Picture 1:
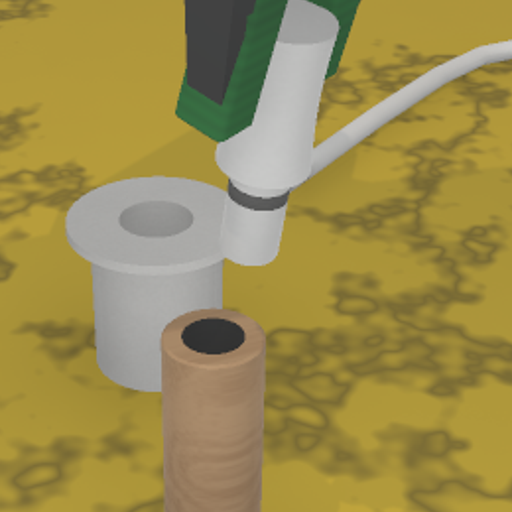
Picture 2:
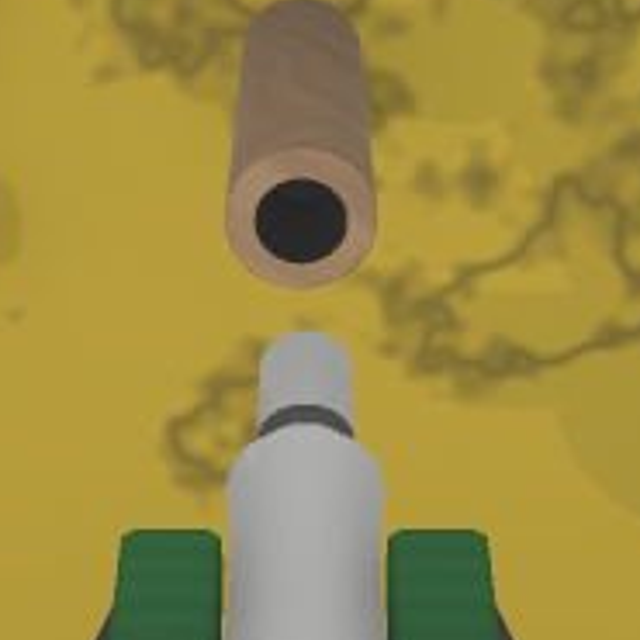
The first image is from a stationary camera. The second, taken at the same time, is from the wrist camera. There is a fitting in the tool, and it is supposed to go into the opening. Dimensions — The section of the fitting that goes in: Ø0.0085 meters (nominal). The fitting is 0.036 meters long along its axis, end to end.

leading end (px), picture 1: (248, 248)
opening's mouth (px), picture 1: (213, 335)
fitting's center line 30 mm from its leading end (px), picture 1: (280, 62)
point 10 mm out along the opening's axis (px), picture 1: (213, 279)
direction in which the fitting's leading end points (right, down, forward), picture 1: [-0.14, 0.78, 0.61]
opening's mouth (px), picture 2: (301, 221)
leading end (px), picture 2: (306, 365)
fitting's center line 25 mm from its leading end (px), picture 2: (305, 589)
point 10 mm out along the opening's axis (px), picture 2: (300, 270)
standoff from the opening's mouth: 17.1 mm
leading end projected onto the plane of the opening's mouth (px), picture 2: (306, 271)
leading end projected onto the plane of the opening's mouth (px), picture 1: (246, 347)
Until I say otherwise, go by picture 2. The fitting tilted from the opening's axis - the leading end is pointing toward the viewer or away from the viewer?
toward
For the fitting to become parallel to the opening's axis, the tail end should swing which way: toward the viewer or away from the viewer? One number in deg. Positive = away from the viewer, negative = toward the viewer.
-9
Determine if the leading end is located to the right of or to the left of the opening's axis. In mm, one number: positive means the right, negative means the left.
0.5
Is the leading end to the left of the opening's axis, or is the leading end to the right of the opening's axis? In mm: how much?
right, 0.5 mm
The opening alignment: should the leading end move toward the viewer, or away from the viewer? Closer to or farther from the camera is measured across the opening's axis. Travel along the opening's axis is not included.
toward
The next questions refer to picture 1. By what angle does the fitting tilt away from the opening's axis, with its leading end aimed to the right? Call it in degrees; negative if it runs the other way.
-7
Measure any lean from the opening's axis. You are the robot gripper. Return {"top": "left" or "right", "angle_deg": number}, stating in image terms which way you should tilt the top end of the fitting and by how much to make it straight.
{"top": "left", "angle_deg": 7}
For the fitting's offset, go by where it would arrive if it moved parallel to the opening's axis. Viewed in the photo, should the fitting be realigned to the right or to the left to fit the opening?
Left
